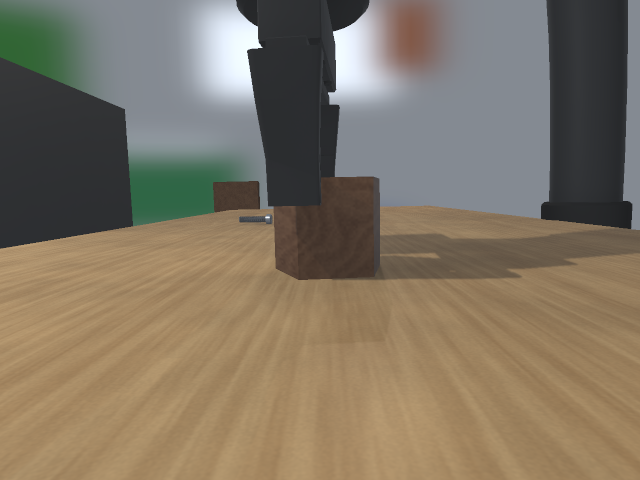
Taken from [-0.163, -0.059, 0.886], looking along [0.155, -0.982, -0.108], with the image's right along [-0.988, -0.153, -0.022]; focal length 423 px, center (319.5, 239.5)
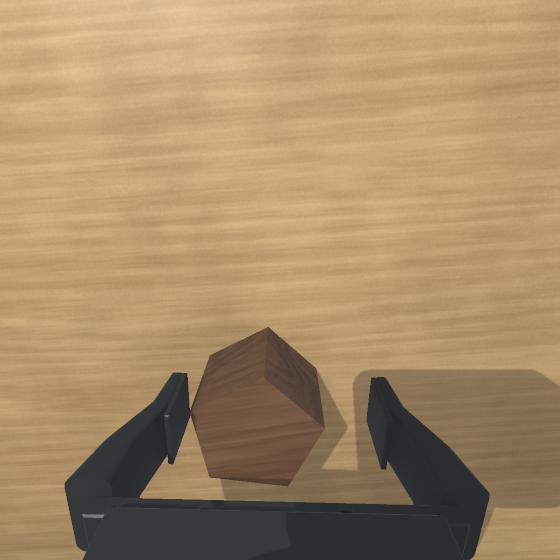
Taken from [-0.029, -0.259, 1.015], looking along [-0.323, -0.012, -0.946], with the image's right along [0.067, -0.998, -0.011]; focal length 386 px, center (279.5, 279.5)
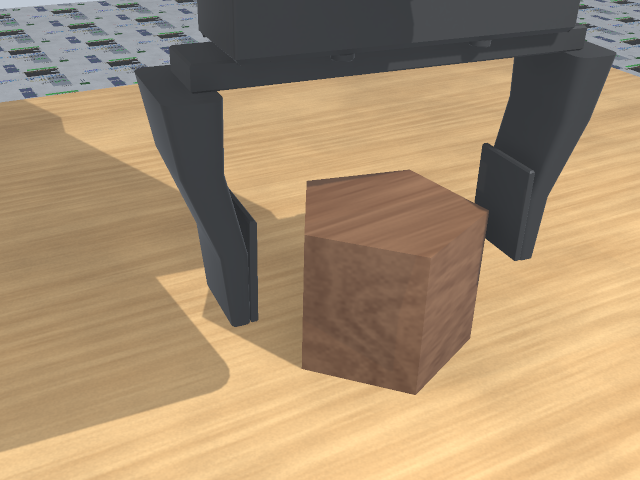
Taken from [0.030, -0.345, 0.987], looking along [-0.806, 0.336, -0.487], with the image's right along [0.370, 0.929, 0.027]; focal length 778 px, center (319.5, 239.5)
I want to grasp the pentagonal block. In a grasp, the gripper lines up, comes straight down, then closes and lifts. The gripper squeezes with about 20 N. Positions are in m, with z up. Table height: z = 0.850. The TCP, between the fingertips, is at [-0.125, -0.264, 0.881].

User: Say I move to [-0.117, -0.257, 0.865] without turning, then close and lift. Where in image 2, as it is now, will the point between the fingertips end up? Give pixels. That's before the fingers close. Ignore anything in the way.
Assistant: [265, 357]

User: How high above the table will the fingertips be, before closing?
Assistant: 0.015 m

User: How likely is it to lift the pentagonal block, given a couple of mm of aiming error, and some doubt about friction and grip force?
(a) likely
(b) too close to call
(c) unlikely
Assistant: b

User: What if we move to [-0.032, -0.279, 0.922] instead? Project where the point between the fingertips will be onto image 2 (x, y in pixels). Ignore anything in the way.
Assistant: [369, 165]

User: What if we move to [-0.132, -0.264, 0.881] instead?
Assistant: [278, 411]

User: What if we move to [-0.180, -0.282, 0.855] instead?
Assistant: [307, 458]

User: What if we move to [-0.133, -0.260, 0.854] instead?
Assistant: [270, 375]
